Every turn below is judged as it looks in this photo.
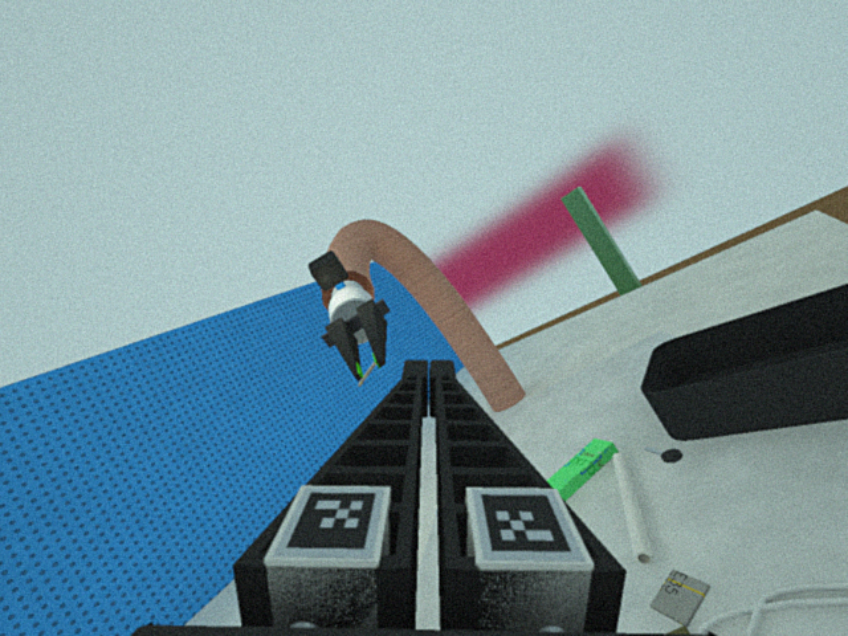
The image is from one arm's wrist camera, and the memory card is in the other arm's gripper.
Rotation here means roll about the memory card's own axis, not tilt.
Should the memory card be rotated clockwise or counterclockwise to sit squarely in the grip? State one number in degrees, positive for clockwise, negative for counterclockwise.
+22
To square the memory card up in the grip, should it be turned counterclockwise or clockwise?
clockwise
